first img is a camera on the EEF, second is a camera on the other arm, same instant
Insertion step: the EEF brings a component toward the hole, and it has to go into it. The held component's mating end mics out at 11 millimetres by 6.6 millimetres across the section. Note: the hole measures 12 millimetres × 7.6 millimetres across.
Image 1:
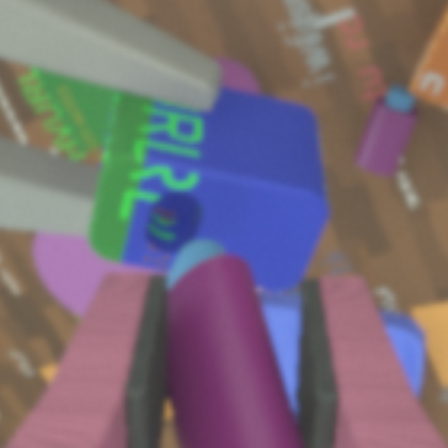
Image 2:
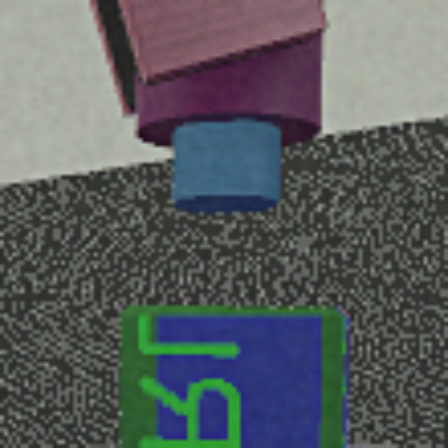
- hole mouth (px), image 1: (173, 223)
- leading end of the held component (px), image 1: (195, 266)
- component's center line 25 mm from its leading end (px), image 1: (229, 413)
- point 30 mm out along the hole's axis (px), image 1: (160, 378)
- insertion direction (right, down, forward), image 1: [0.01, -0.66, 0.75]
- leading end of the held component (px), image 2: (225, 204)
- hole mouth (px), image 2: (236, 307)
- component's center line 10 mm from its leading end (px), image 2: (228, 107)
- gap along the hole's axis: 10.3 mm
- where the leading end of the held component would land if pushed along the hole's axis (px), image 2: (225, 307)
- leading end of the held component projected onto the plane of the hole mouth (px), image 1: (197, 220)
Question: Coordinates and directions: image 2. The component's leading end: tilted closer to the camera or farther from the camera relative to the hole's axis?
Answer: closer
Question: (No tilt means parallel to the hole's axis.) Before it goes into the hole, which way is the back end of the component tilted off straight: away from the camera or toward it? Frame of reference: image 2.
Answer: The back end is tilted 12° away from the camera.
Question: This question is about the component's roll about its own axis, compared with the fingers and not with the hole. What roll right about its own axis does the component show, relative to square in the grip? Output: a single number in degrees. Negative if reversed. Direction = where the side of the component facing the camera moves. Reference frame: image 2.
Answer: -23
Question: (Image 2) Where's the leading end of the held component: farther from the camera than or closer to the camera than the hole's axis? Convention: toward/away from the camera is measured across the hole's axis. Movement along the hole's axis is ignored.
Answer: farther
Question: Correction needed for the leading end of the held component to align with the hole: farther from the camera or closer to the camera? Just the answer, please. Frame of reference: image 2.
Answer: closer
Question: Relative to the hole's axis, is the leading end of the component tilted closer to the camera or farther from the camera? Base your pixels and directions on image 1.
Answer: closer
